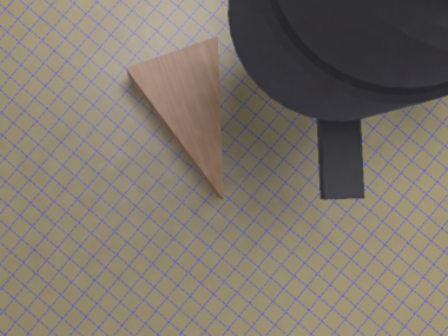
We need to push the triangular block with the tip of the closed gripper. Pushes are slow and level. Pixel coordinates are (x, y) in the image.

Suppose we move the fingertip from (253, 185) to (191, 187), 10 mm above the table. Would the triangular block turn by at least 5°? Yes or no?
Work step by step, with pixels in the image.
In the image, it goes mostly left.
The center of mass is at (187, 104).
The push's line passes below the center of mass.
Pushing left, below the center of mass, turns it clockwise.
Answer: Yes
